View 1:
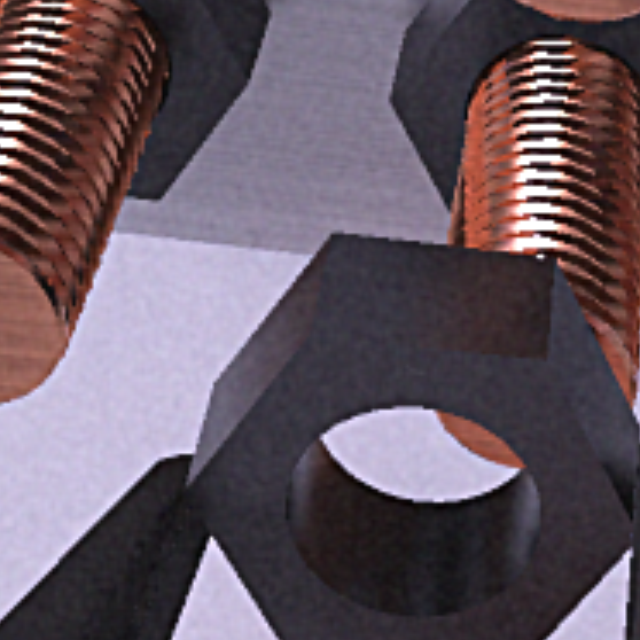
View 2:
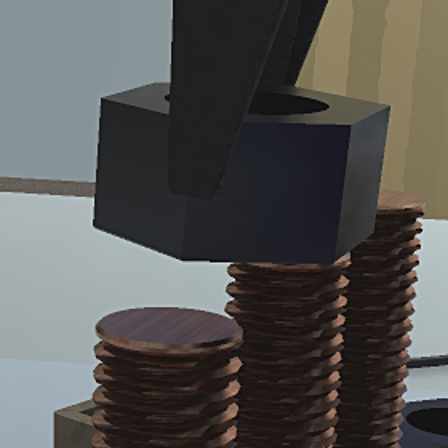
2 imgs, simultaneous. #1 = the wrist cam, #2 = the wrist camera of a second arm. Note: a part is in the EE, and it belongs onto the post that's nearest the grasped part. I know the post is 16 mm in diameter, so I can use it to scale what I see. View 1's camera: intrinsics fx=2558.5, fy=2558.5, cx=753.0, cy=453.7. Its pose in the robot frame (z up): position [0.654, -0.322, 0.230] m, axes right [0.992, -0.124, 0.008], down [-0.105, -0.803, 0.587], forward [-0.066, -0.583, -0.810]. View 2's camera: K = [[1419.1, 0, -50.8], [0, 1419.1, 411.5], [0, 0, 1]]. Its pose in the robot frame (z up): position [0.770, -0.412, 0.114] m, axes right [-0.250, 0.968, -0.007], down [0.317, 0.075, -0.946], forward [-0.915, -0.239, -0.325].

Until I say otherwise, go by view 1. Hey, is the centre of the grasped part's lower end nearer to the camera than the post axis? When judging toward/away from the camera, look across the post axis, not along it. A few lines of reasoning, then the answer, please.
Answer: View 1: leading end at (430, 403), post at (531, 389)
View 2: leading end at (232, 232), post at (168, 324)
Let g be the gap along the axis, d the offset away from view 1's camera, and s the offset to the right in view 1
s ≈ -7.0 mm
In view 1 it looks 1.7 mm out along the axis: 0.57 g + 0.82 d + 0.03 s = 1.7
In view 2 it looks 9.9 mm out along the axis: 0.96 g + 0.1 d - 0.24 s = 9.9
Solving: g = 9.0 mm, d = -3.9 mm
So: yes

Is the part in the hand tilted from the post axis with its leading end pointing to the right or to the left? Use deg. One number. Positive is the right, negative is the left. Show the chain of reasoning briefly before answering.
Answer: Leading end at (430, 403)
10 mm back along its center line: (418, 484)
If it were straight, that would be at (416, 489)
The difference has a component of 1.9 px to the right
At about 15.22 px/mm, that's 1.9 / 15.22 = 0.1 mm
Its back end leans asin(0.1 / 10) = 1° that way, so its leading end points to the left
So: -1

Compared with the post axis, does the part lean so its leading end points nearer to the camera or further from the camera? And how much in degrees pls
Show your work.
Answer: Leading end at (430, 403)
10 mm back along its center line: (418, 484)
If it were straight, that would be at (416, 489)
The difference has a component of 5.5 px nearer to the camera
At about 12.03 px/mm, that's 5.5 / 12.03 = 0.5 mm
Its back end leans asin(0.5 / 10) = 3° that way, so its leading end points further from the camera
So: further, 3 degrees

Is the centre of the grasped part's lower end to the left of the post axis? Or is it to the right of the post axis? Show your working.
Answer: Leading end at (430, 403), post at (531, 389)
Gap along the axis ≈ 8.9 mm
Pushed straight on, it lands at (441, 333)
Its miss has a component of 96.8 px to the left
Scale that way ≈ 13.8 px/mm
Offset = 96.8 / 13.8 = 7.0 mm
So: left
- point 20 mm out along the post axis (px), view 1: (513, 558)
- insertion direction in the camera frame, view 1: [-0.01, -0.59, 0.81]
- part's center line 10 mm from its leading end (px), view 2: (242, 137)
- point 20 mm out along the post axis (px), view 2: (177, 131)
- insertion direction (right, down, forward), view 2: [0.01, 0.95, 0.33]
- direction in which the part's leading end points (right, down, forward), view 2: [-0.03, 0.93, 0.36]
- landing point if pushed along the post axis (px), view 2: (228, 314)

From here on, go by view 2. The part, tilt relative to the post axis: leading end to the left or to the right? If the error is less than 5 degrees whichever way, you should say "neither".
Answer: neither

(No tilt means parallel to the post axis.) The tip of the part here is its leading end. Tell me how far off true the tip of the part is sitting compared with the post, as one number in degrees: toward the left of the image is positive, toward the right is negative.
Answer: 2°
